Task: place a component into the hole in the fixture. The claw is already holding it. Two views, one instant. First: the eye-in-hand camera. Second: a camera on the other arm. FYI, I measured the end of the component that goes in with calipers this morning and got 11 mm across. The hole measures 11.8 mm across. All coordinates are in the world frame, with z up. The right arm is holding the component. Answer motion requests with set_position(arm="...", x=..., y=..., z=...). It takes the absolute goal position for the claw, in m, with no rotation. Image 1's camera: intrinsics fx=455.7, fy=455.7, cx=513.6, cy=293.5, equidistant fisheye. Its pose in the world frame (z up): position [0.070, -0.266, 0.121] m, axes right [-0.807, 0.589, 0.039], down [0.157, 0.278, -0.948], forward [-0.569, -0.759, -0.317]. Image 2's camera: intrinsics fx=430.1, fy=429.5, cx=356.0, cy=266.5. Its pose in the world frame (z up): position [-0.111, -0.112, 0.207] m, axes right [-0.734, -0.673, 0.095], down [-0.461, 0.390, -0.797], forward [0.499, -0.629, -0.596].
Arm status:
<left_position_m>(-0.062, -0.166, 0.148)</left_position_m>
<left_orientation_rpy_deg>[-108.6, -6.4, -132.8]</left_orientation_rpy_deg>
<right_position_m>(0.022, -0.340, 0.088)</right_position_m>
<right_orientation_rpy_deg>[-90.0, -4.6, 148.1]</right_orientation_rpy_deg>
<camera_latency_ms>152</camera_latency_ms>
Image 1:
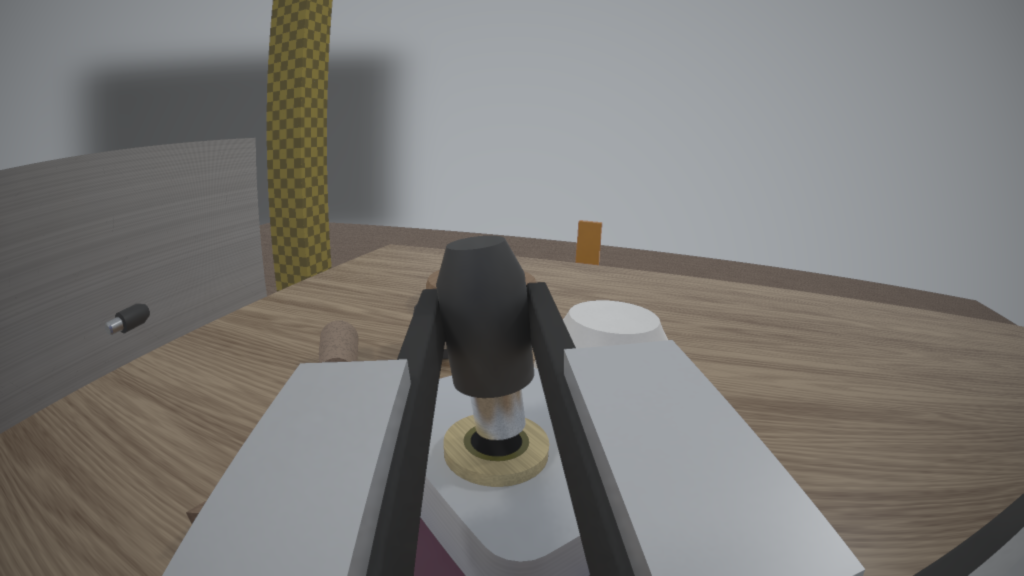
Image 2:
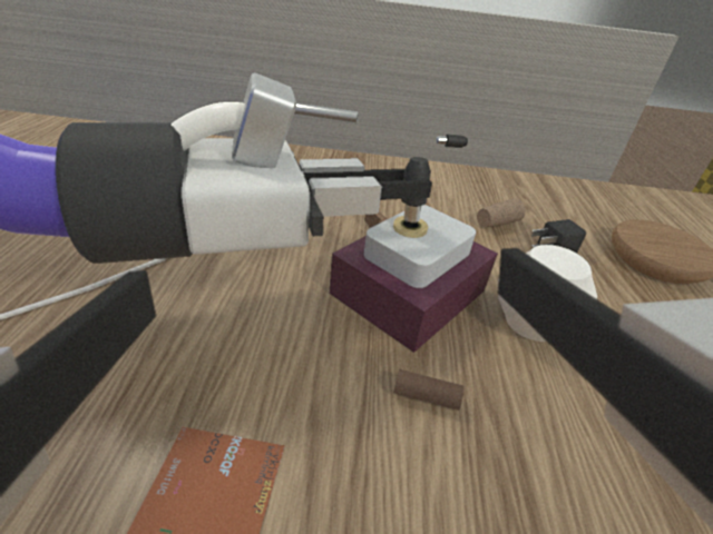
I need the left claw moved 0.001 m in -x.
set_position(arm="left", x=-0.063, y=-0.166, z=0.148)
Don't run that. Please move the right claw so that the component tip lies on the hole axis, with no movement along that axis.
set_position(arm="right", x=0.022, y=-0.341, z=0.088)
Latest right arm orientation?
[-90.0, -4.6, 148.1]
